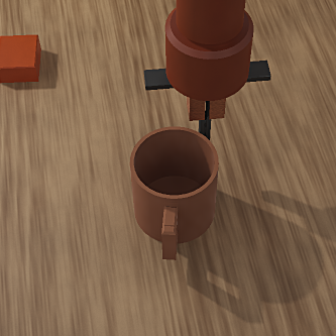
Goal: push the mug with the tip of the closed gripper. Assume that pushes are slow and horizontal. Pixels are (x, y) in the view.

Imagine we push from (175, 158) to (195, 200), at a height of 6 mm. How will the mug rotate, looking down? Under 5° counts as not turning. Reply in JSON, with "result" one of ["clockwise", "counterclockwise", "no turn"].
{"result": "clockwise"}

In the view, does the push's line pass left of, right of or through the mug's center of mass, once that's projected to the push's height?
Right of it

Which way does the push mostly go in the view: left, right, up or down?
down
